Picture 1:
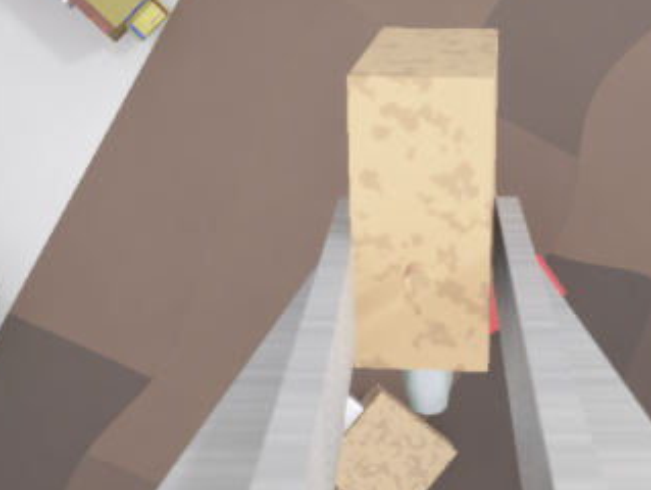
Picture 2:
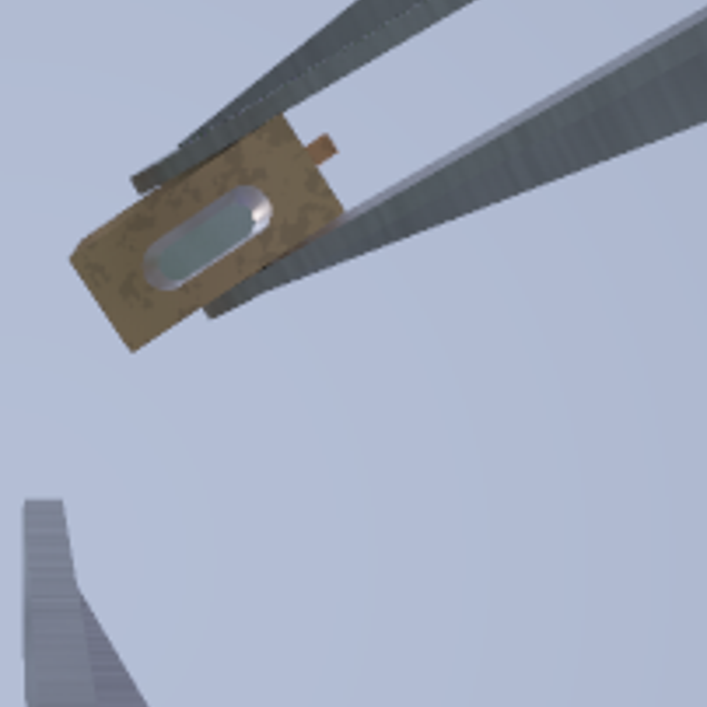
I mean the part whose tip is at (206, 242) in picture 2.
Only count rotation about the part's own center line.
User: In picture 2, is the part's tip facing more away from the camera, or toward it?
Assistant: toward
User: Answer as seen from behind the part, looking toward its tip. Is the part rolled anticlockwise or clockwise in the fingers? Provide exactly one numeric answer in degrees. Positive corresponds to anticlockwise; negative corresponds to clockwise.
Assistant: -4.2
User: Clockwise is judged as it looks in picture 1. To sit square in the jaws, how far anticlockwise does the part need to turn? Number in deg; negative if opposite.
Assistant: 4.2
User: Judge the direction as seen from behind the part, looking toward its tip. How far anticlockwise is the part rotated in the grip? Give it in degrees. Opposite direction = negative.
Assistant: -4.2
